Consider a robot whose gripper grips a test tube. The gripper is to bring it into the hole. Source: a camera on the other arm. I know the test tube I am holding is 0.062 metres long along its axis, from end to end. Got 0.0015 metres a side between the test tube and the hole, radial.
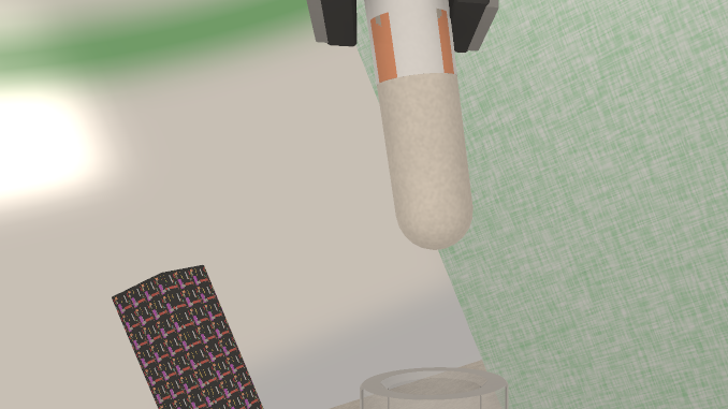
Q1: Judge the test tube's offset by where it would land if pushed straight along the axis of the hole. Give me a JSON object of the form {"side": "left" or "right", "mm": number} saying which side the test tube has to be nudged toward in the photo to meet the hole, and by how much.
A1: {"side": "left", "mm": 1.2}

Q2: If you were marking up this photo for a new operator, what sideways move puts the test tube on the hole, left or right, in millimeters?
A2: Left, 1.2 mm

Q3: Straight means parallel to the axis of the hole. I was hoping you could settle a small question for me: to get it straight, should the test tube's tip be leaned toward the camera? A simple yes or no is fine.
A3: Yes

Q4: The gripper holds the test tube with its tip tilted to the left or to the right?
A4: The tip is tilted to the right.

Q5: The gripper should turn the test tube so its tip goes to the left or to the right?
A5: So the tip goes to the left.

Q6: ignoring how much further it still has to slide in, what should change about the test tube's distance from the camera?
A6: make it closer

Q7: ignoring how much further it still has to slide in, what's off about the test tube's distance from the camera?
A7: it's too far
